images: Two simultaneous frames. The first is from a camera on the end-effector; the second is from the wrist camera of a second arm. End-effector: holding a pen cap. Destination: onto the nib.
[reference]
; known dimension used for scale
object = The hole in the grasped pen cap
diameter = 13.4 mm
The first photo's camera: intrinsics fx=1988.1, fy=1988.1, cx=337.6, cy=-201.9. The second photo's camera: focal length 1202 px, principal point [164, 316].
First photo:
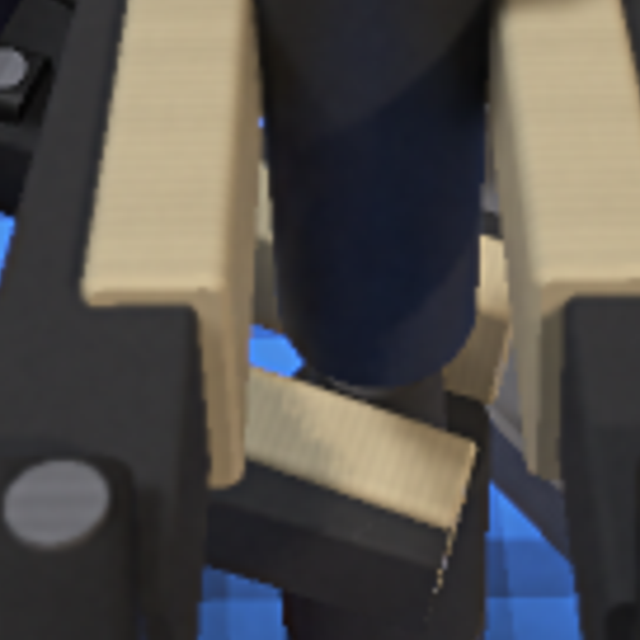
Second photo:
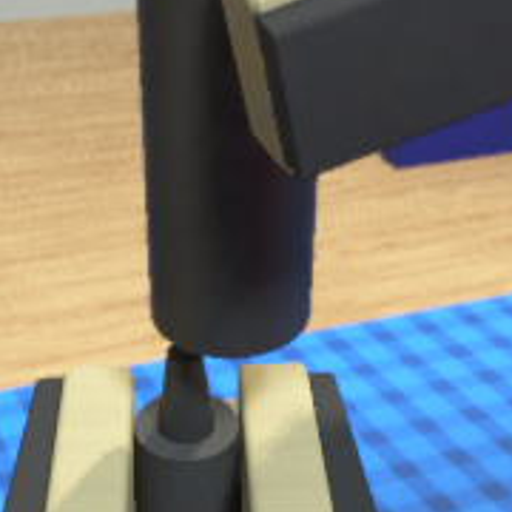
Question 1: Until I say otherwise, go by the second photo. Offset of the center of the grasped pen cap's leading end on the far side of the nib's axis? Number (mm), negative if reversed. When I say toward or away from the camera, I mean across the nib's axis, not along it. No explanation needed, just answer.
1.8

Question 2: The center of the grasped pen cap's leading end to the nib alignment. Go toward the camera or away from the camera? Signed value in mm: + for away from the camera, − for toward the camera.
-1.8

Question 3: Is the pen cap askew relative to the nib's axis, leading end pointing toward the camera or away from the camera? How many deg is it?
0°

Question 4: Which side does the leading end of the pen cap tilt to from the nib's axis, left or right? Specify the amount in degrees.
0°

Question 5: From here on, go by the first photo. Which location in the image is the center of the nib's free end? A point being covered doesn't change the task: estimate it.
[374, 274]

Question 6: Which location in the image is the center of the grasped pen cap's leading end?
[377, 301]

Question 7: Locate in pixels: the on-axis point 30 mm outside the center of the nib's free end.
[367, 26]

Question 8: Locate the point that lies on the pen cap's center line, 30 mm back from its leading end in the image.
[373, 46]

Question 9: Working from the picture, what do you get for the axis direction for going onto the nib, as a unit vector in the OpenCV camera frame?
[0.03, 0.74, 0.67]

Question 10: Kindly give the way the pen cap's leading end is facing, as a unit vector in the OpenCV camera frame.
[0.02, 0.74, 0.67]

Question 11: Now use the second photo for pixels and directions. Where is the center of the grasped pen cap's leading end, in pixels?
[230, 311]

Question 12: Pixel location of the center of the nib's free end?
[184, 351]

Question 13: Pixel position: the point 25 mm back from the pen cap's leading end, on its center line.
[231, 73]

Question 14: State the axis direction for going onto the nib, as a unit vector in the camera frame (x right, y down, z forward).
[0.03, 0.80, 0.60]

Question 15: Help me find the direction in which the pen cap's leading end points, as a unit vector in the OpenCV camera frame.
[0.03, 0.81, 0.59]

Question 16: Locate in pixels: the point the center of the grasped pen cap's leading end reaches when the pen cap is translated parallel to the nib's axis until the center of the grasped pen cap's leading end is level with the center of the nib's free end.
[230, 340]

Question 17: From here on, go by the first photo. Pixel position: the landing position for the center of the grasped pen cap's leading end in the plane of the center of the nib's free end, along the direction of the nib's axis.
[378, 326]

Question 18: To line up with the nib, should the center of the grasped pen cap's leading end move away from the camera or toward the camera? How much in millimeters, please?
Away, 4.8 mm

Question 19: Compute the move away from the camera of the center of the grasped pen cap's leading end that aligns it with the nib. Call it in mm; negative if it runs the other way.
4.8
